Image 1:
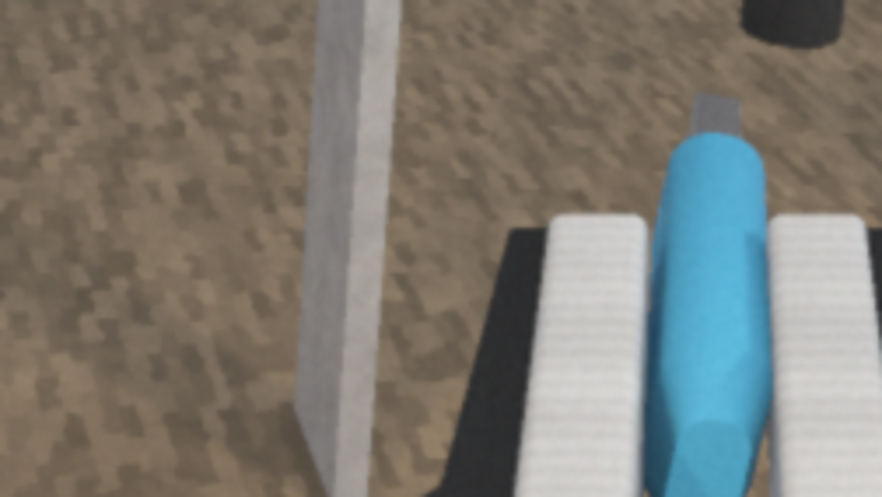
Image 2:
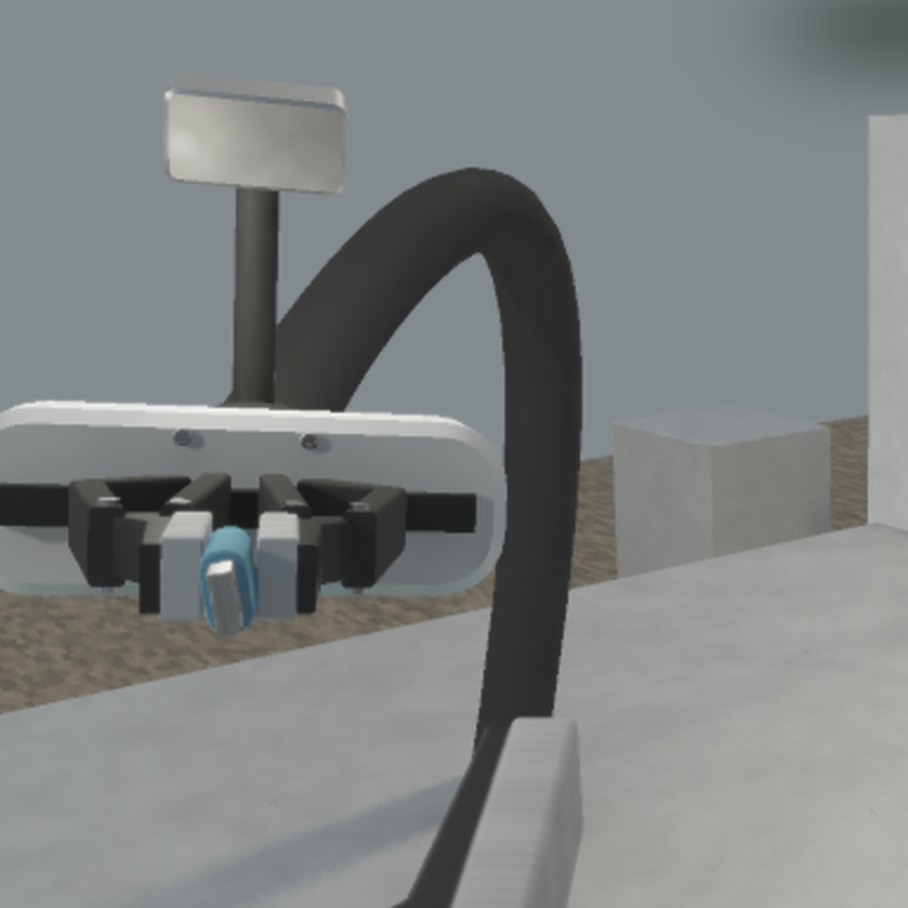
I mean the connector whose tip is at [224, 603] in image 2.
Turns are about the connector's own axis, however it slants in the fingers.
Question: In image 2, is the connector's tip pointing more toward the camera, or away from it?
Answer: toward
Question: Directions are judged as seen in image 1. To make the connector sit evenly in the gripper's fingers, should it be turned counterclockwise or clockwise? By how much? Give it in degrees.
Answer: counterclockwise, 11°
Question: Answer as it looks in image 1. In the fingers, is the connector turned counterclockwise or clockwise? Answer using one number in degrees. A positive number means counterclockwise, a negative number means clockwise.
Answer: -11
